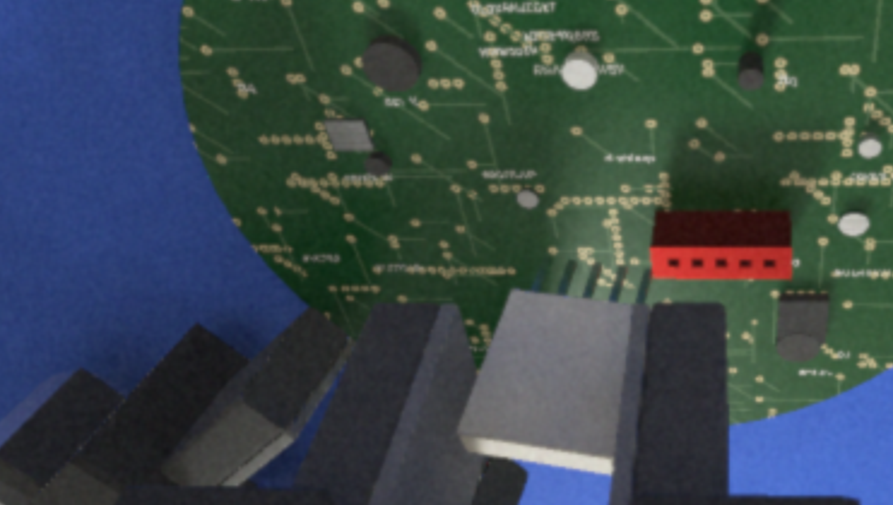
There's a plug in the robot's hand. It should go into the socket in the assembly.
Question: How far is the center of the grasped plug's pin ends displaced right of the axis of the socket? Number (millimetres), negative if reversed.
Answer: -17.1
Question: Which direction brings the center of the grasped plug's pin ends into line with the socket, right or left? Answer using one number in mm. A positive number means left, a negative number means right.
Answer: -17.1
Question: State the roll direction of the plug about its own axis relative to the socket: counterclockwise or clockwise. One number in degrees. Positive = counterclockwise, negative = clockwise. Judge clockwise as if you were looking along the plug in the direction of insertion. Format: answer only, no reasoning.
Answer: 0
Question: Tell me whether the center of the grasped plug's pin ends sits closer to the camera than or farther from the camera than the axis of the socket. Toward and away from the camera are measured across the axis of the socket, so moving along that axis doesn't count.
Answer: closer
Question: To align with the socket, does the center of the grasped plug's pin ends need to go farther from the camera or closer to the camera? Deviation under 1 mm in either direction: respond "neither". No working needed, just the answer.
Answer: farther
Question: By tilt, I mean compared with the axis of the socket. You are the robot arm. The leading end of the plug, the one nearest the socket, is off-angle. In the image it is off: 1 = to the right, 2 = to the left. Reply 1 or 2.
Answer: 1
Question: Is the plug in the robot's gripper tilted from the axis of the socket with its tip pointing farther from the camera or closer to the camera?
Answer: closer
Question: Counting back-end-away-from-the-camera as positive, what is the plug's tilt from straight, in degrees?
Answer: 8 degrees
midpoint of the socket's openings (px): (721, 263)
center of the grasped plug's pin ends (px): (597, 264)
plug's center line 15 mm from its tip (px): (567, 359)
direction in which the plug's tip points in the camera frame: [0.21, -0.74, 0.63]
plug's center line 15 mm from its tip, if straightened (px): (581, 352)
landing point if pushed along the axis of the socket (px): (606, 217)
